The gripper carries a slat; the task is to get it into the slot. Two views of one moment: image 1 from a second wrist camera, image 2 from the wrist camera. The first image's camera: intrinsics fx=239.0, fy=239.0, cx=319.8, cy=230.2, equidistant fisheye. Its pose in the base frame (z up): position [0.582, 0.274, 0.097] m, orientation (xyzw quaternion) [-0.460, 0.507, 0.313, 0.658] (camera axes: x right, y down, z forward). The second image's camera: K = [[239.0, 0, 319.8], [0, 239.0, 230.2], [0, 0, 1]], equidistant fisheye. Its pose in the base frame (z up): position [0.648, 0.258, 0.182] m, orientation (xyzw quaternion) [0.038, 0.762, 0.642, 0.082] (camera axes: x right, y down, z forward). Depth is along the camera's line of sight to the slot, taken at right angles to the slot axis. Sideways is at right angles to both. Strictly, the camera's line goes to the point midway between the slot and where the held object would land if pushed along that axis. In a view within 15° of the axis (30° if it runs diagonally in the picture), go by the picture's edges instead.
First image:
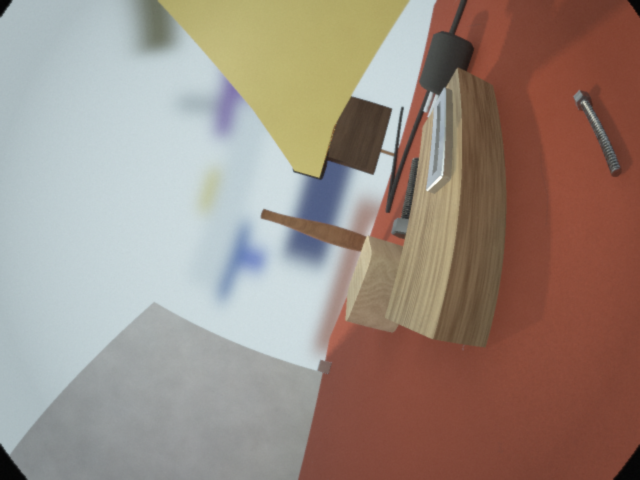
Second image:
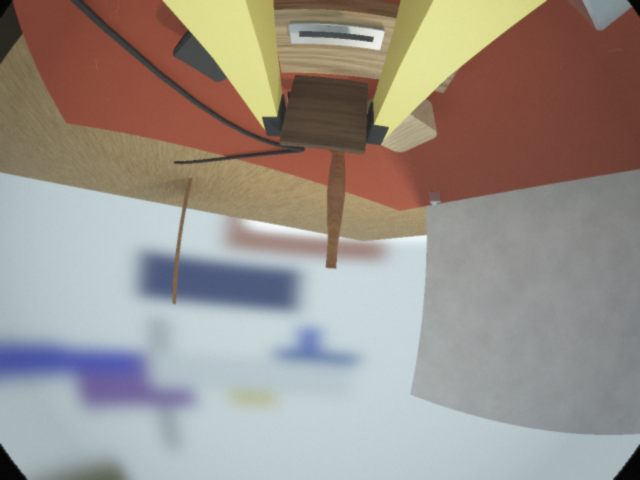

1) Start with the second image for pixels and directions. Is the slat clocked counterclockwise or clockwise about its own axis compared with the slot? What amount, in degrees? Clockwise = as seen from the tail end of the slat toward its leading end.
1.3° clockwise
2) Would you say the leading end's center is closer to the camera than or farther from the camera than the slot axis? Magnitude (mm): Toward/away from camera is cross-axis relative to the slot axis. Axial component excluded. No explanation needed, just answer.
16.9 mm farther
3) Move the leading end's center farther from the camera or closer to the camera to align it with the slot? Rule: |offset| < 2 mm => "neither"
Closer
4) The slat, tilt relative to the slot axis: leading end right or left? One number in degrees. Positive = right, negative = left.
2.2
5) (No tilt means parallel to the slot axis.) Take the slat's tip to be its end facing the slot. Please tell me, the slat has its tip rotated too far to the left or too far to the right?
Too far to the right.
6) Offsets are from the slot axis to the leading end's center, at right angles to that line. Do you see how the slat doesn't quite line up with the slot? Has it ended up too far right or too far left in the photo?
It's ended up too far left.
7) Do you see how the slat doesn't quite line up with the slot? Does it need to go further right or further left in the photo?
It needs to go further right.
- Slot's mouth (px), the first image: (437, 133)
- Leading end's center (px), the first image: (384, 139)
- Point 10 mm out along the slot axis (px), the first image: (415, 125)
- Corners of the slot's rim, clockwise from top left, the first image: (440, 99), (436, 170), (432, 175), (437, 105)
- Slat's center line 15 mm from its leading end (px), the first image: (352, 129)
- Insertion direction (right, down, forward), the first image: [0.96, 0.29, -0.06]
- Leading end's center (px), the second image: (331, 79)
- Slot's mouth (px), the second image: (336, 35)
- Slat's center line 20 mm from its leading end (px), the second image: (327, 108)
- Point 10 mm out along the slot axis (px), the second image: (335, 45)
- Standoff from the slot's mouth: 19.3 mm
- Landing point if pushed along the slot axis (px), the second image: (333, 58)
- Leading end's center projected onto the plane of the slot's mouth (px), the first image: (423, 152)
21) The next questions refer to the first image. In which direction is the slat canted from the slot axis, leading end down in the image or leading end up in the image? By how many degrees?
1.0° down
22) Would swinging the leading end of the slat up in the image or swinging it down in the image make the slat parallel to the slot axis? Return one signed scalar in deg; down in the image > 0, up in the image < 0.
-1.0
